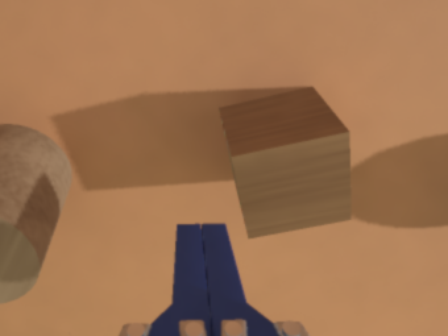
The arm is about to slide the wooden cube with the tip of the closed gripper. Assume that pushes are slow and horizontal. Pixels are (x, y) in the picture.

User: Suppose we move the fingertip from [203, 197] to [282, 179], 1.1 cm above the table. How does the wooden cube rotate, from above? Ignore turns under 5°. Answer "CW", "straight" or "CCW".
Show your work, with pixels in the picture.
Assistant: In the picture, it goes mostly right.
The center of mass is at [281, 160]. Projected to the push's height, it's at [275, 147].
The push's line passes below the center of mass.
Pushing right, below the center of mass, turns it counterclockwise.
Answer: CCW
